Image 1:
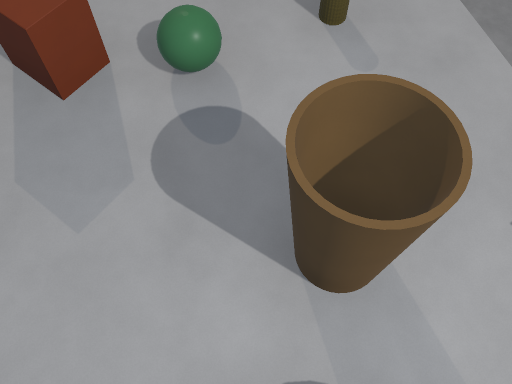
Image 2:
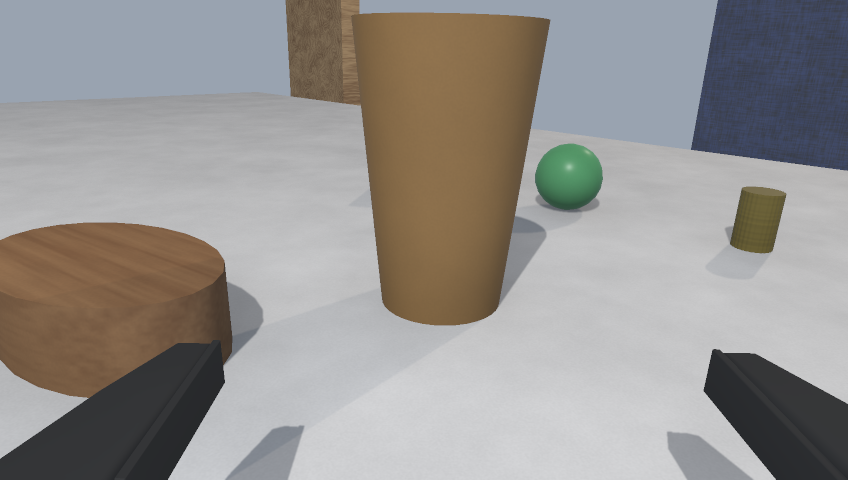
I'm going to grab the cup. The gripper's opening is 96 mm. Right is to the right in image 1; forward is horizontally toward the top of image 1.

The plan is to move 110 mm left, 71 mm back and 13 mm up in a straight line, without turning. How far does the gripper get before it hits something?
All the way
